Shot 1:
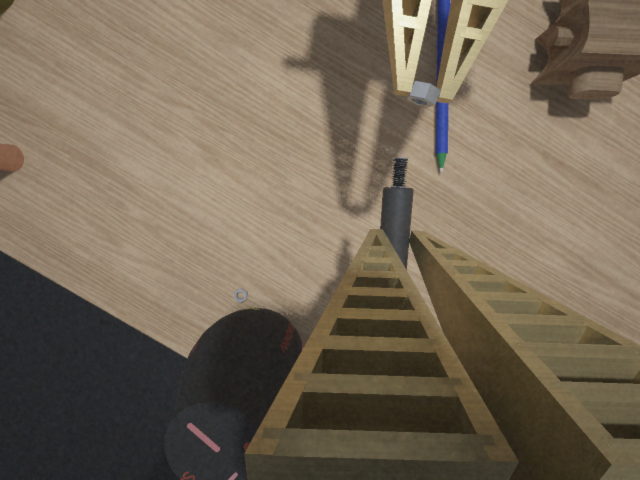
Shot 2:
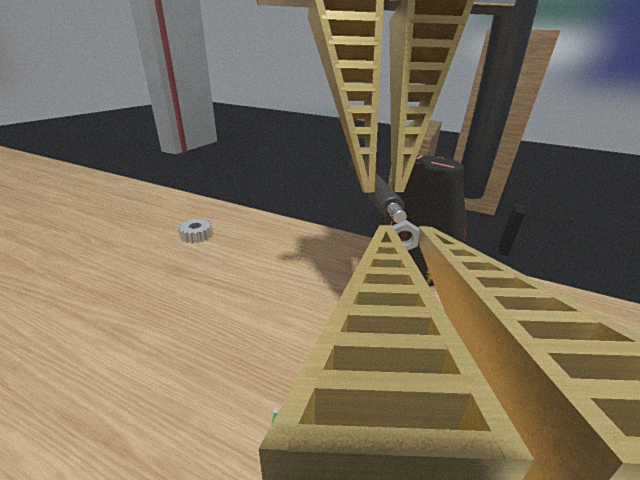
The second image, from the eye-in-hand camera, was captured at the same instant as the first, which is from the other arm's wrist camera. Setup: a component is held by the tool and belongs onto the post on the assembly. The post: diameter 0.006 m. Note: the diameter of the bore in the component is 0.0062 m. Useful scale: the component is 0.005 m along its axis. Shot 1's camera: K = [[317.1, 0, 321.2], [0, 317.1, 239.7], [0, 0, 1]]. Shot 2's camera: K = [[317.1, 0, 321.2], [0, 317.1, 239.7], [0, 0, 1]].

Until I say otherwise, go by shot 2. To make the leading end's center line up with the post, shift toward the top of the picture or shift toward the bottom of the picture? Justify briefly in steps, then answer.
Leading end at (404, 233), post at (400, 217)
Gap along the axis ≈ 19.5 mm
Pushed straight on, it lands at (389, 214)
Its miss has a component of 3.4 px toward the top of the picture
Scale that way ≈ 2.12 px/mm
Offset = 3.4 / 2.12 = 1.6 mm
So: down
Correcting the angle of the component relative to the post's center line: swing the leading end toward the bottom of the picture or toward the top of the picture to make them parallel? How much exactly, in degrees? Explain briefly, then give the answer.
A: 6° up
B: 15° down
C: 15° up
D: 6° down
Leading end at (404, 233)
10 mm back along its center line: (405, 243)
If it were straight, that would be at (413, 245)
The difference has a component of 2.4 px toward the top of the picture
At about 2.52 px/mm, that's 2.4 / 2.52 = 1.0 mm
Its rear end leans asin(1.0 / 10) = 6° that way, so its leading end points toward the bottom of the picture
So: A
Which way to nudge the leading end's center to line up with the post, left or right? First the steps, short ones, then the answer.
Leading end at (404, 233), post at (400, 217)
Gap along the axis ≈ 19.5 mm
Pushed straight on, it lands at (389, 214)
Its miss has a component of 10.9 px left
Scale that way ≈ 2.22 px/mm
Offset = 10.9 / 2.22 = 4.9 mm
So: right
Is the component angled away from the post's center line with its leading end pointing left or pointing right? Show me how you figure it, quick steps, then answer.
Leading end at (404, 233)
10 mm back along its center line: (405, 243)
If it were straight, that would be at (413, 245)
The difference has a component of 7.4 px left
At about 2.73 px/mm, that's 7.4 / 2.73 = 2.7 mm
Its rear end leans asin(2.7 / 10) = 16° that way, so its leading end points right
So: right
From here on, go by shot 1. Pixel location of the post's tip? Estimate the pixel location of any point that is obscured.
(400, 157)
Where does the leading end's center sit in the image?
(419, 101)
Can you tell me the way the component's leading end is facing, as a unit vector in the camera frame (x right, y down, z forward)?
[-0.31, 0.92, 0.25]
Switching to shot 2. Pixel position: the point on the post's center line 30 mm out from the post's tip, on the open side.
(426, 249)
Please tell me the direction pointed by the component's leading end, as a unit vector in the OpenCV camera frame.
[0.18, -0.36, 0.92]
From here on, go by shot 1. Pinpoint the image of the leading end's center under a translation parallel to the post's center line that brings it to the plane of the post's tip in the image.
(415, 158)
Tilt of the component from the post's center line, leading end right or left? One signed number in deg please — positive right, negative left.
-17
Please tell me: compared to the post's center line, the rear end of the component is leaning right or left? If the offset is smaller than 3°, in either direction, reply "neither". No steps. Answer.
right
